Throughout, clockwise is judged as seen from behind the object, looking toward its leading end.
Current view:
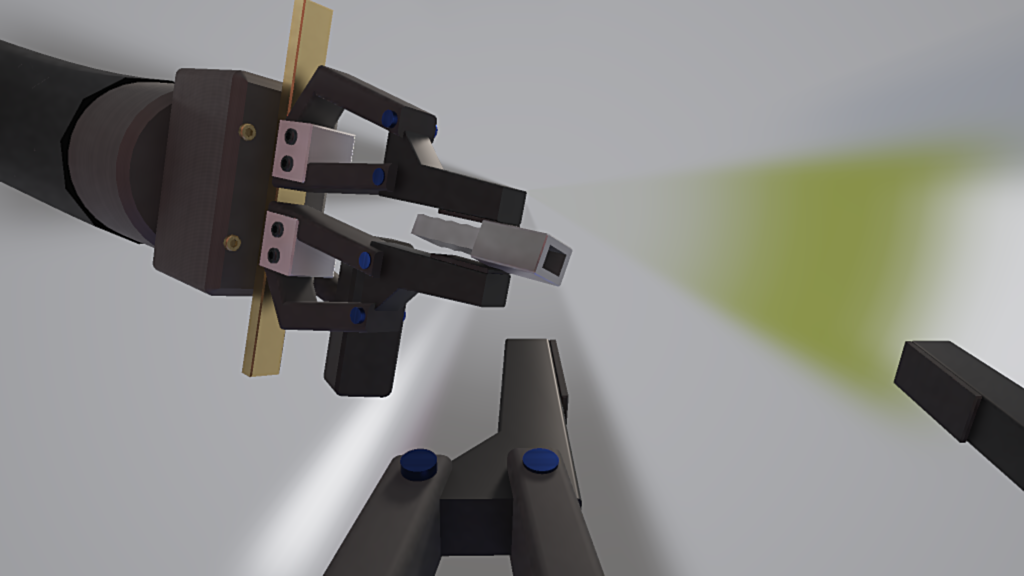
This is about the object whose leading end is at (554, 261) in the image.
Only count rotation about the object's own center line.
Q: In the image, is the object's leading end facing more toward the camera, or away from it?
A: Toward

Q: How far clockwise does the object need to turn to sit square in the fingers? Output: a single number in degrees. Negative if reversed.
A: 14

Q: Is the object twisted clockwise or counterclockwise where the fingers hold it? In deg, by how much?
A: 14 degrees counterclockwise
